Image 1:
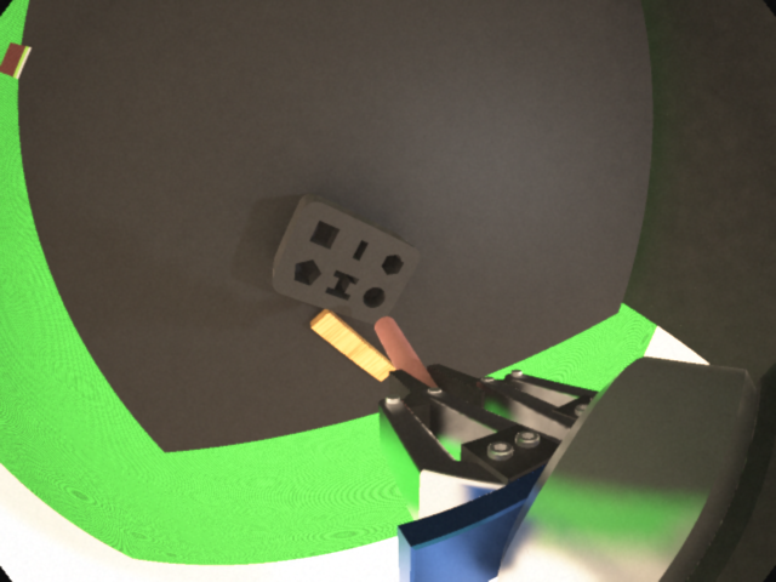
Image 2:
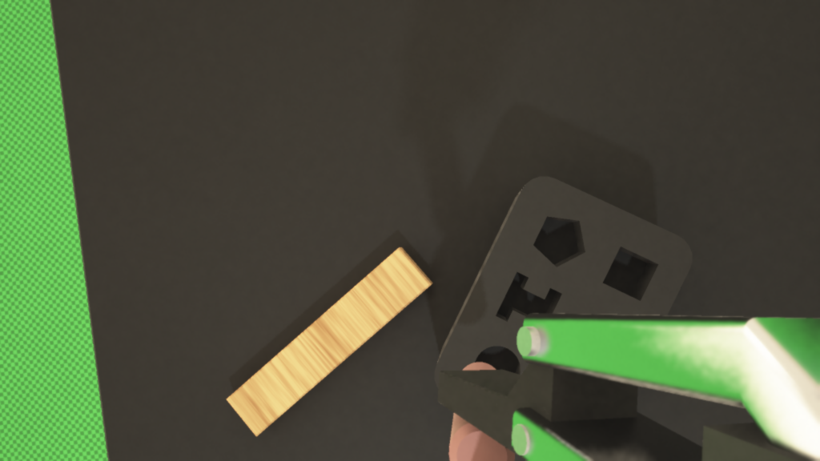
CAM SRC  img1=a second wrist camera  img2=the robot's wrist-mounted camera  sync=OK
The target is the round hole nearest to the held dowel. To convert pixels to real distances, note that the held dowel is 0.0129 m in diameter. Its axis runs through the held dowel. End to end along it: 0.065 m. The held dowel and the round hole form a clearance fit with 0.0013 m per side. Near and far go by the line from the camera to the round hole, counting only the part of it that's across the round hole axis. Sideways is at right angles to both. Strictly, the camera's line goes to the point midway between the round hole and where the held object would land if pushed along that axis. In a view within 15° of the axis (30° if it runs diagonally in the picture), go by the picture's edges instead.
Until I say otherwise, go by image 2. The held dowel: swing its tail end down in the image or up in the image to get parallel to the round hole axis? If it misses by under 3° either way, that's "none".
none
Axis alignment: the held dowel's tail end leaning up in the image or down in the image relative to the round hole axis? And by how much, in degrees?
0°
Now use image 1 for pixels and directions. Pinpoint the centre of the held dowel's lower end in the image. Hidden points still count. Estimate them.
(384, 324)
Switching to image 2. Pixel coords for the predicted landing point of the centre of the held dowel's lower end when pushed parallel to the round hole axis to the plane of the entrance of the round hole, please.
(479, 367)
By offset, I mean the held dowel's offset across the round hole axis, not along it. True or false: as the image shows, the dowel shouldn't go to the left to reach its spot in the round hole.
True
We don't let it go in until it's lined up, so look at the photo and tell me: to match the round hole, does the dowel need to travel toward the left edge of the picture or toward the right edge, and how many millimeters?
Toward the right edge, 6.0 mm
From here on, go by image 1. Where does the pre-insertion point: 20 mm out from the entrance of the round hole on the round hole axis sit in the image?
(383, 312)
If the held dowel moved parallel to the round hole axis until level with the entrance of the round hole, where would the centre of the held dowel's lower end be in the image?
(373, 305)
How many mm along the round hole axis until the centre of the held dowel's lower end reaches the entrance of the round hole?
23.5 mm
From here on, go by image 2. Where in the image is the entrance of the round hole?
(497, 369)
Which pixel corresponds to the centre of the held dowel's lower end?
(479, 382)
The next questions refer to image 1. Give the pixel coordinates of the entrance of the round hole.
(374, 297)
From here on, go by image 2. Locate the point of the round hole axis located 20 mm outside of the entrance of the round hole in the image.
(499, 382)
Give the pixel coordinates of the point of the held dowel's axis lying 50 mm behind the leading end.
(481, 432)
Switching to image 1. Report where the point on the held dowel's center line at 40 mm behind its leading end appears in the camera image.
(409, 366)
